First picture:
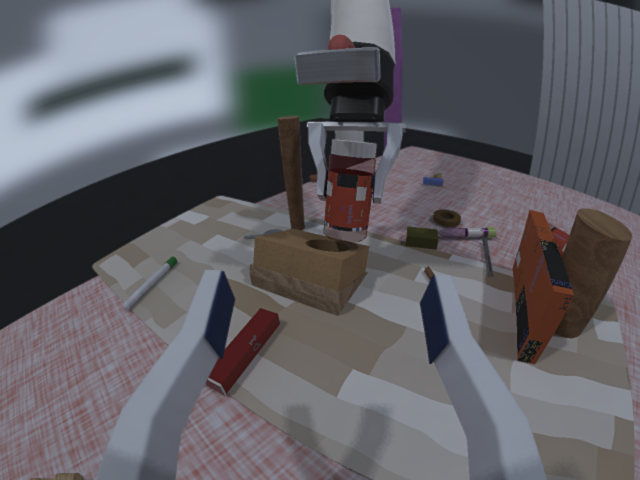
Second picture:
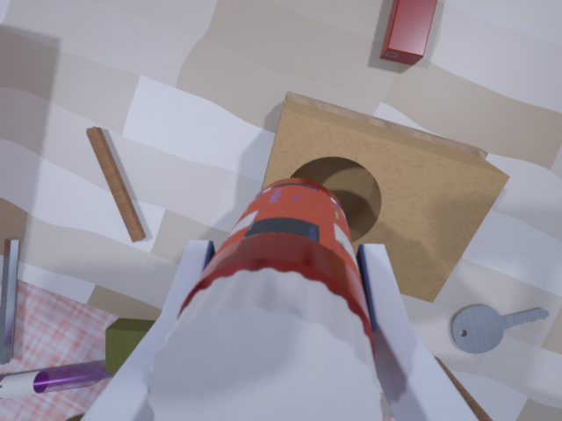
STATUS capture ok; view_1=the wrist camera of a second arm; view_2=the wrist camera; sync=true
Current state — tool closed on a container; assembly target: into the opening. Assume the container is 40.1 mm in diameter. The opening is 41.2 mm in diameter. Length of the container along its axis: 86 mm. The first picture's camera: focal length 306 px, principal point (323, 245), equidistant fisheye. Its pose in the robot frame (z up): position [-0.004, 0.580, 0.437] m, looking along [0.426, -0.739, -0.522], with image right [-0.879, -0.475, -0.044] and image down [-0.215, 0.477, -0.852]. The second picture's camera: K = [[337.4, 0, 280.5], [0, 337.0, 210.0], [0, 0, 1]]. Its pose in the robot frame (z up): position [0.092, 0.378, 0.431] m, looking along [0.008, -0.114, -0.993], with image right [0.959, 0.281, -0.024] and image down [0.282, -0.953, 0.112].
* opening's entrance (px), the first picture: (327, 245)
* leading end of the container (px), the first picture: (344, 235)
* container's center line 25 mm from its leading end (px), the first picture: (347, 209)
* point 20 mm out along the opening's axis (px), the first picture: (330, 224)
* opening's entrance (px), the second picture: (330, 204)
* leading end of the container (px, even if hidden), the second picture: (295, 225)
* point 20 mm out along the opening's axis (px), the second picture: (331, 226)
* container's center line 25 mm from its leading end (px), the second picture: (290, 251)
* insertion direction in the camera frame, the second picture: [0.12, -0.42, 0.90]
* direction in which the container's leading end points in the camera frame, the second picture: [0.11, -0.30, 0.95]
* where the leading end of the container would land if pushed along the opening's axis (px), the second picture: (297, 214)
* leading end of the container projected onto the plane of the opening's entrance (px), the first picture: (343, 246)
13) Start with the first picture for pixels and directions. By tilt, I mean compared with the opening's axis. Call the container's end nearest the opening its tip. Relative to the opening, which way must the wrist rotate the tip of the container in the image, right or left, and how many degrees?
Left, 2 degrees
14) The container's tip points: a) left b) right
b
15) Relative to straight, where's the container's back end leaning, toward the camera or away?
It's leaning toward the camera.
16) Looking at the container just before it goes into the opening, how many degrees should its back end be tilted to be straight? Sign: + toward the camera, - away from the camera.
-7°
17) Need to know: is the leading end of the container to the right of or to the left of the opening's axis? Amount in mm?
14 mm right
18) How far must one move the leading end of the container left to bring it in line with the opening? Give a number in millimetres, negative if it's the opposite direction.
14
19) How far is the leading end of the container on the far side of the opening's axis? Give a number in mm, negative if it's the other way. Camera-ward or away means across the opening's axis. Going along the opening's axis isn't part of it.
3
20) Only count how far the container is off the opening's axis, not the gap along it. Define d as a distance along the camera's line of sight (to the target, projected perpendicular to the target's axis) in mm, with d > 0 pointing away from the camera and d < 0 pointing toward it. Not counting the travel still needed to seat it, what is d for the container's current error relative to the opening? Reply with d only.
3
